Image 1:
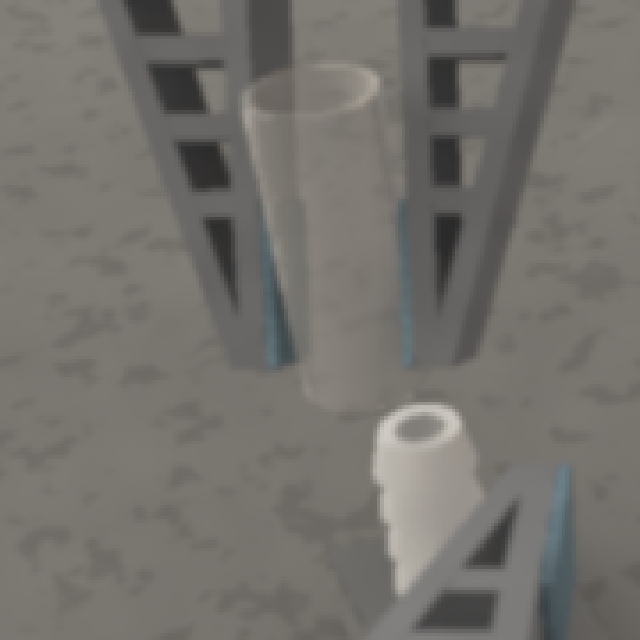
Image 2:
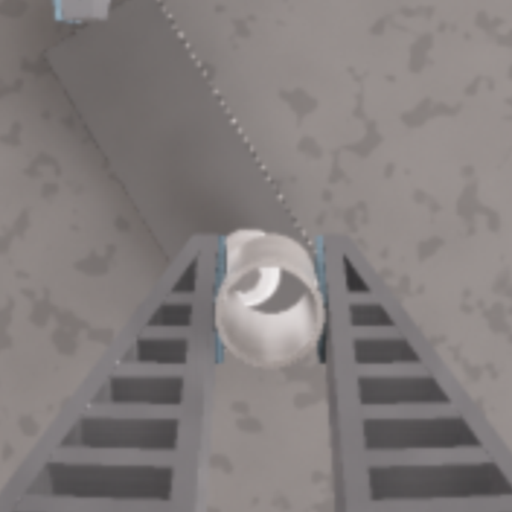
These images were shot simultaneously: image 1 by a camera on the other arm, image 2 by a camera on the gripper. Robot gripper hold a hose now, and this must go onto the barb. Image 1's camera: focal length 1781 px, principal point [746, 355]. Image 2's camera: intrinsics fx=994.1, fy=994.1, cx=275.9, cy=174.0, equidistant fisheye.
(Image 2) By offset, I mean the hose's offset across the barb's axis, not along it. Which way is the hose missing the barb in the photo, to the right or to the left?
It's missing it to the right.

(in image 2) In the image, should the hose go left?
Yes

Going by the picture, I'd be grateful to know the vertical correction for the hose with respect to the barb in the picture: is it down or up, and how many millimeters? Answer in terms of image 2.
Down, 1.0 mm

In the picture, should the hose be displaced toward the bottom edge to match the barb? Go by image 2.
Yes
